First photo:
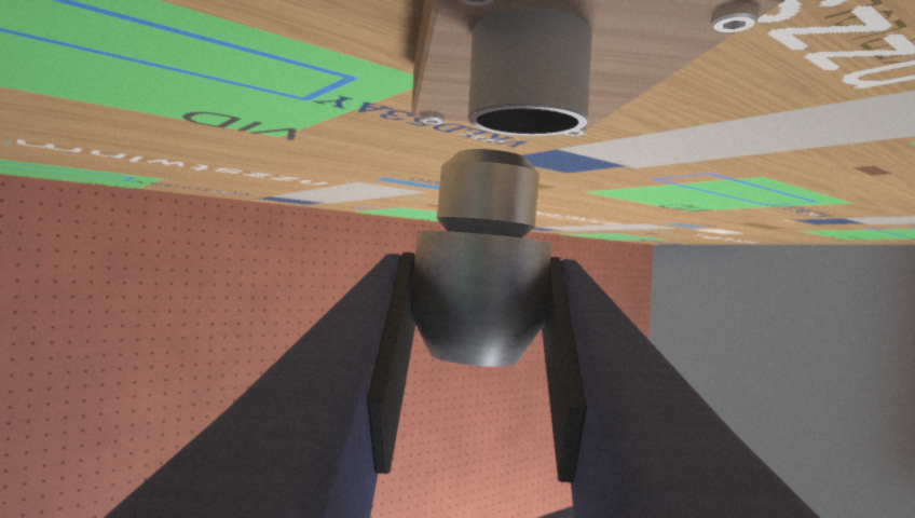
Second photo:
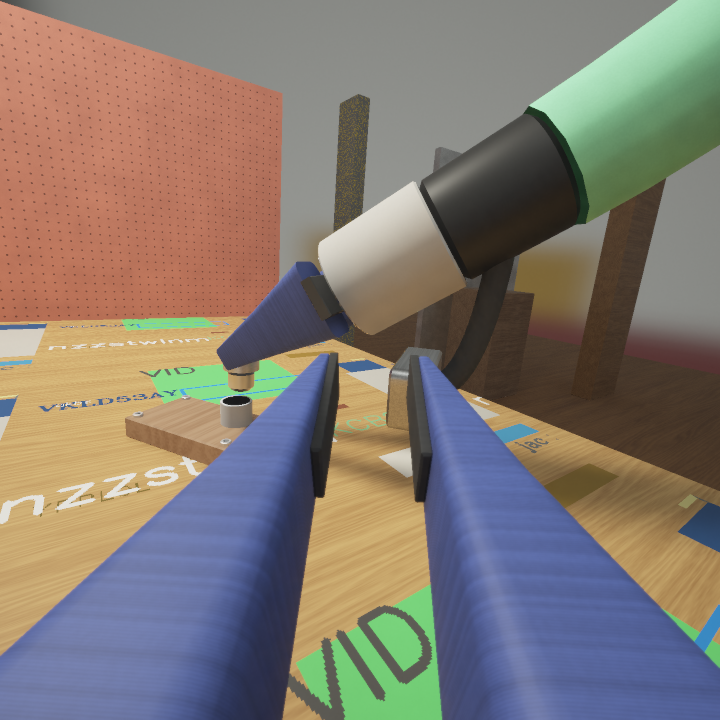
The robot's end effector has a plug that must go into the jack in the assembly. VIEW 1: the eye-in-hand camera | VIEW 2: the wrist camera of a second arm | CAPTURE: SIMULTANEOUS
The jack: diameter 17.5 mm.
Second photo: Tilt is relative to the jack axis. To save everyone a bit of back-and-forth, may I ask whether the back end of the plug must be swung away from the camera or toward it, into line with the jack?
Toward
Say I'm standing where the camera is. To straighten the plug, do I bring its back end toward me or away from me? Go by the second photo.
Toward
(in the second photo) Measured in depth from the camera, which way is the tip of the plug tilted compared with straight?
Toward the camera
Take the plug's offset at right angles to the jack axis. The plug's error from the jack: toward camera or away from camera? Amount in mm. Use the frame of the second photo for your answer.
Away from camera, 4.9 mm.
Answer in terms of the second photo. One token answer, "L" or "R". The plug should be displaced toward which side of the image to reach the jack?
L
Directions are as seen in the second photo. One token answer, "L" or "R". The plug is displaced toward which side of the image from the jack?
R
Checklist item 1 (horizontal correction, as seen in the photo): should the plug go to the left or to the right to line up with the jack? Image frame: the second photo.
Left
